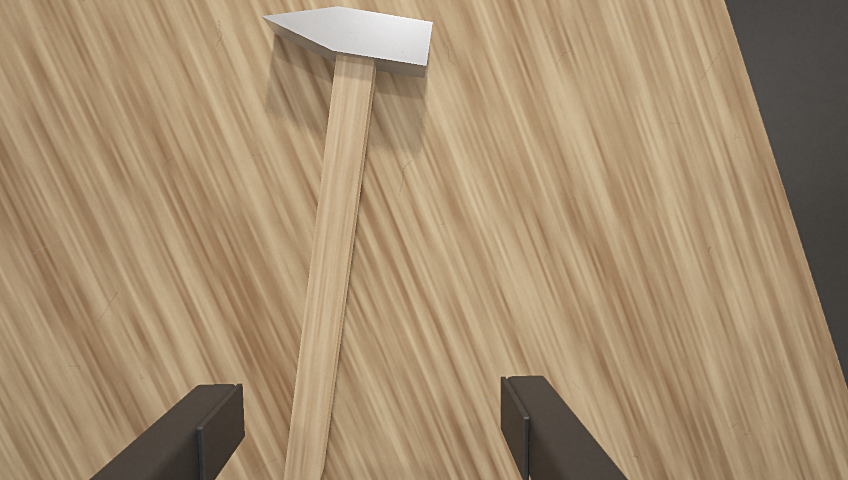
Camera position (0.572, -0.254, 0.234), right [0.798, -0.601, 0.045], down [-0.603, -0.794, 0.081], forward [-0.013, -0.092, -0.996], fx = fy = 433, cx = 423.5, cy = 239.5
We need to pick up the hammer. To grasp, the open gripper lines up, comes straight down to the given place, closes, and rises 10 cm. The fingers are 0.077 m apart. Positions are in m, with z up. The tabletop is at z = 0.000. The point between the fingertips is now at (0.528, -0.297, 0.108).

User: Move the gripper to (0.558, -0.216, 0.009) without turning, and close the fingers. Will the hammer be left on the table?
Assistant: No

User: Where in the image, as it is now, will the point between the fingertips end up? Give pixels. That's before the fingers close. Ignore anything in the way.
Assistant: (336, 163)

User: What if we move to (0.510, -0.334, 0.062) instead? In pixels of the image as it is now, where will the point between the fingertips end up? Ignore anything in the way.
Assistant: (400, 449)

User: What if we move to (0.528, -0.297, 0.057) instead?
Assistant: (382, 350)

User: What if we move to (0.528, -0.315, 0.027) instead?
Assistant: (408, 358)

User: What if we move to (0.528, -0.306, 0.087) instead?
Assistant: (393, 398)

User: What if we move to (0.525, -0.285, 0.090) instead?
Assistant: (349, 360)

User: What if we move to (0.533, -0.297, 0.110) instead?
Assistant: (385, 400)

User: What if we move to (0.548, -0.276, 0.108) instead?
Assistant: (381, 313)

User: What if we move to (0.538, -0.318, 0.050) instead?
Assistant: (430, 369)
